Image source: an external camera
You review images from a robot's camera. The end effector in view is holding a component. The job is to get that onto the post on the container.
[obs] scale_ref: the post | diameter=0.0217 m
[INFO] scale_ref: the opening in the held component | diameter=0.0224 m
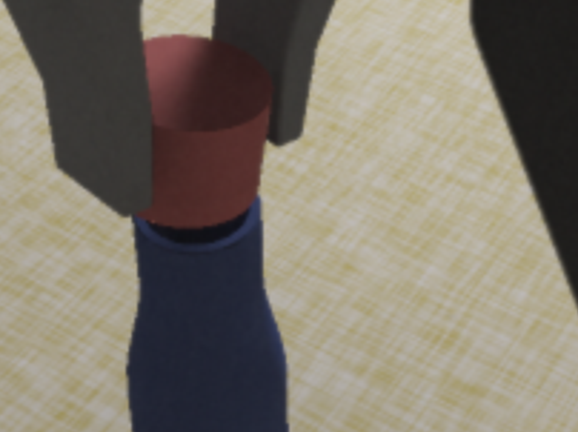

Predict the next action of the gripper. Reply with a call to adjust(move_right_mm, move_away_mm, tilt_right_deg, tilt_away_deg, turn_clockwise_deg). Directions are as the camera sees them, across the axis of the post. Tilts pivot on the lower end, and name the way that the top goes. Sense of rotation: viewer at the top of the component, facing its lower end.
adjust(2.2, 2.9, -7, -4, 0)
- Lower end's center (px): (181, 177)
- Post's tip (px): (196, 206)
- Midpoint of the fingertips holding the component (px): (182, 150)
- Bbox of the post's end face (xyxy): [134, 164, 259, 251]
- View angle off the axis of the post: 46°
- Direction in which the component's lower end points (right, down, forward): [-0.15, 0.76, 0.63]
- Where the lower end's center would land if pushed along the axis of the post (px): (184, 219)
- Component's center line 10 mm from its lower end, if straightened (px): (178, 130)
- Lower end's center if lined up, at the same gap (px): (194, 164)
